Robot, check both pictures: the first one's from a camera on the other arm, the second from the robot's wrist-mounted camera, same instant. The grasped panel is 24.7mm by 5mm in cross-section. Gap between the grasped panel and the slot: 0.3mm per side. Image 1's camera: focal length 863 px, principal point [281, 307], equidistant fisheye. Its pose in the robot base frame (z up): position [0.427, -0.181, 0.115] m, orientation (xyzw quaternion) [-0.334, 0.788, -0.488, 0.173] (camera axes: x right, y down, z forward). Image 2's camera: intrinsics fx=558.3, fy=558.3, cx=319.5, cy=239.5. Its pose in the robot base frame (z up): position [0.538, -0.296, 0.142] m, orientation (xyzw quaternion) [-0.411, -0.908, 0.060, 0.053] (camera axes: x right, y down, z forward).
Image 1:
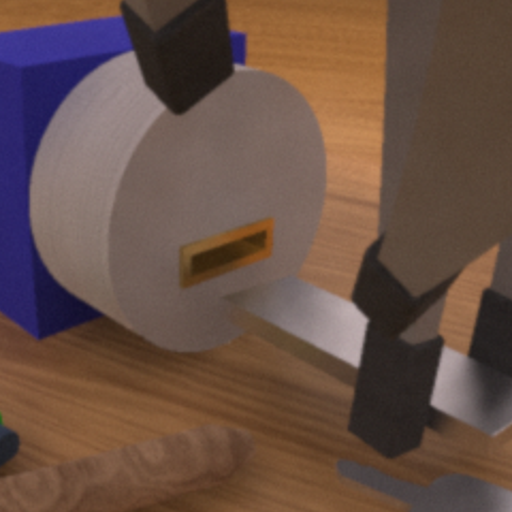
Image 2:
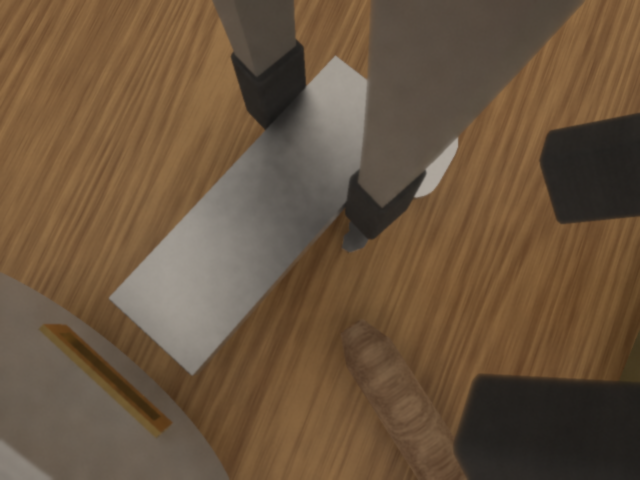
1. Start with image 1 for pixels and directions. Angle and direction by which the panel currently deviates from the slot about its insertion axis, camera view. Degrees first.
5° clockwise

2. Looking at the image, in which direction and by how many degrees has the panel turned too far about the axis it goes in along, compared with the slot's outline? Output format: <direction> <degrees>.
clockwise 5

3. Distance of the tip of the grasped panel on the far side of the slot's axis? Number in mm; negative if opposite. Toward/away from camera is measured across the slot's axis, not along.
4.9

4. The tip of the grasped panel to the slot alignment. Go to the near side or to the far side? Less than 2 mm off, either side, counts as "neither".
near side
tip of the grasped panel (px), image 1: [256, 294]
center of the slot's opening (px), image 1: [230, 252]
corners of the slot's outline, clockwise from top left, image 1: [191, 255], [266, 229], [265, 249], [191, 276]
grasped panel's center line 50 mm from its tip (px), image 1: [420, 376]
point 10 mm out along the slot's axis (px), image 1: [258, 265]
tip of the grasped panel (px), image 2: [152, 337]
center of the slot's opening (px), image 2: [110, 375]
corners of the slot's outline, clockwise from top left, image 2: [58, 332], [70, 332], [161, 416], [154, 421]
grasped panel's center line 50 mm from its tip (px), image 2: [305, 168]
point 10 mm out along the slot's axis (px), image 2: [146, 336]
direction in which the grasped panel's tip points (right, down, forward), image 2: [-0.65, 0.74, -0.15]
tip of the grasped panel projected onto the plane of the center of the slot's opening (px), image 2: [122, 370]
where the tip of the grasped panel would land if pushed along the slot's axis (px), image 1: [230, 281]

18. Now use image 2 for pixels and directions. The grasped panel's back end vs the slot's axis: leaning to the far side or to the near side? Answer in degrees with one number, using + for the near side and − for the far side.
0

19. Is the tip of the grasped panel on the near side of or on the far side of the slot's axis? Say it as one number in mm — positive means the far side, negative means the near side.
8.2

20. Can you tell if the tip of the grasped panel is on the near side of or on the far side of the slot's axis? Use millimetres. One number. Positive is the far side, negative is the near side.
8.2
